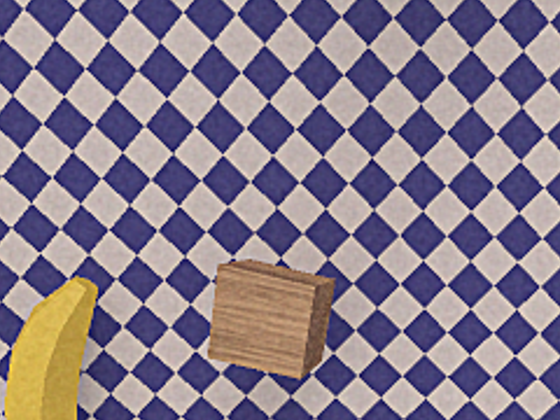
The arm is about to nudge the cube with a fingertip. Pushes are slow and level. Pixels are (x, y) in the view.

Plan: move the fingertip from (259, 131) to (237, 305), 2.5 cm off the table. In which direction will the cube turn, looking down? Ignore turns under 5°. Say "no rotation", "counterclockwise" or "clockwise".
counterclockwise
